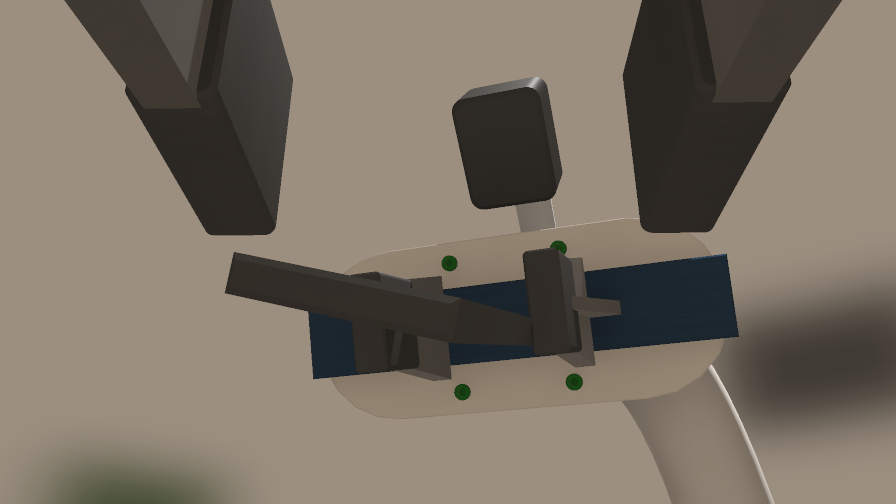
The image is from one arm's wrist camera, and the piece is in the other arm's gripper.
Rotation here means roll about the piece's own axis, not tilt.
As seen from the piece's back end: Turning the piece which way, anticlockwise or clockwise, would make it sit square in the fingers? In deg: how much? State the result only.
Clockwise, 18 degrees
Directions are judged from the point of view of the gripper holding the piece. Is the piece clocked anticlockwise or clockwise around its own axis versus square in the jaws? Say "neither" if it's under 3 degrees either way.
Anticlockwise
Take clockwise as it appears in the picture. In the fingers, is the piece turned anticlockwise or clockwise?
Clockwise
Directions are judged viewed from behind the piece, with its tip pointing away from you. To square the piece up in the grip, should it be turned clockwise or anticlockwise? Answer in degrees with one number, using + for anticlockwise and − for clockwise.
-18
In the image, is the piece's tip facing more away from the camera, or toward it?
Toward
